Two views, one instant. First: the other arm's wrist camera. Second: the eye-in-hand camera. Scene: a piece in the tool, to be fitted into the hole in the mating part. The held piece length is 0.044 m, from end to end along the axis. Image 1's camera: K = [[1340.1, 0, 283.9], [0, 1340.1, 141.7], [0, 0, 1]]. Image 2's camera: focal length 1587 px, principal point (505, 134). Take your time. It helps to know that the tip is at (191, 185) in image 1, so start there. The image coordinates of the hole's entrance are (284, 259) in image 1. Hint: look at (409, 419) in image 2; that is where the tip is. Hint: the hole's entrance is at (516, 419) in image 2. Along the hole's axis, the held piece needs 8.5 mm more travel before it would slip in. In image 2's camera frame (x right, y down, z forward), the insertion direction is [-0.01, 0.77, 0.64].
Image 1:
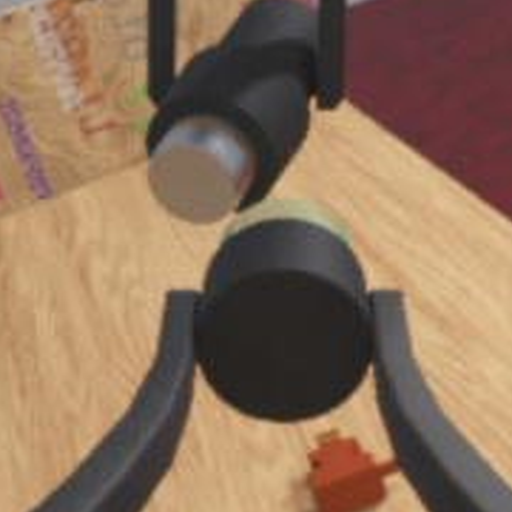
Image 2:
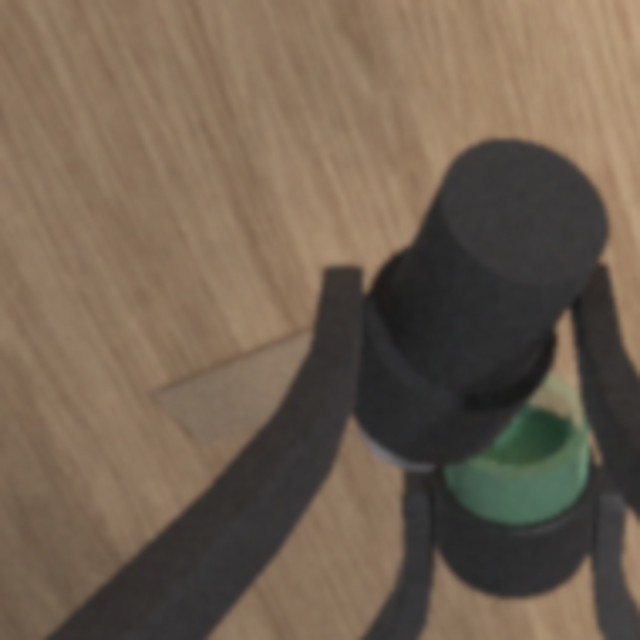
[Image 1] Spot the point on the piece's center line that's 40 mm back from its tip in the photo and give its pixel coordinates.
(275, 55)

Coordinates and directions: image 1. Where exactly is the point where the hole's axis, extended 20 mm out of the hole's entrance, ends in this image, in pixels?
(284, 199)

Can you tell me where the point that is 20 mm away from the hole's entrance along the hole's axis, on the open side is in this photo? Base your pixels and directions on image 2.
(519, 309)

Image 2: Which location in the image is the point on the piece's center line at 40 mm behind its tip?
(512, 233)

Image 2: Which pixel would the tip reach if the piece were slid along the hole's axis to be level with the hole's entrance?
(410, 464)

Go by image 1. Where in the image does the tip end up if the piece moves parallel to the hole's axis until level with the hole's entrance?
(187, 211)

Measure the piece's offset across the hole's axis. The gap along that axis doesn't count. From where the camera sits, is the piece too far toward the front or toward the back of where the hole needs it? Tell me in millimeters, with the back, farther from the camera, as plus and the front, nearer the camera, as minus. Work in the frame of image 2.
-7.0 mm

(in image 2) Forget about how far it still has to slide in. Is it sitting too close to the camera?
Yes

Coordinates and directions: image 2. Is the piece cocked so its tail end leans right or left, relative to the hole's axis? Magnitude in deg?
Right, 17°

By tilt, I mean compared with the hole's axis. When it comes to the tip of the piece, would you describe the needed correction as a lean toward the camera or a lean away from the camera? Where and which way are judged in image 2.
Toward

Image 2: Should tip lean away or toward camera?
toward

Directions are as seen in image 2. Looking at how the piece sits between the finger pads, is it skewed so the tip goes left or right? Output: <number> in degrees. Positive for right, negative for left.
-17

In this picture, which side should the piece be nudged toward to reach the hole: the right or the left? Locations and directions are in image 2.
It should be nudged toward the right.

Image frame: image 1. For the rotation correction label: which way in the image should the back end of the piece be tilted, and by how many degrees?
Left, 16°

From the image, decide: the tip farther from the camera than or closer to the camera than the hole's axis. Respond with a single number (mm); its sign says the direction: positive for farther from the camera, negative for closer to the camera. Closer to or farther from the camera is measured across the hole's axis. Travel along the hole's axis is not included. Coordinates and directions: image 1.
-6.2

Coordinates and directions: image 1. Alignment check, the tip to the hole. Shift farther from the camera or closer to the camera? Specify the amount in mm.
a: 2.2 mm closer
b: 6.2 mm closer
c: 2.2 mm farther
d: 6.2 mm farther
d
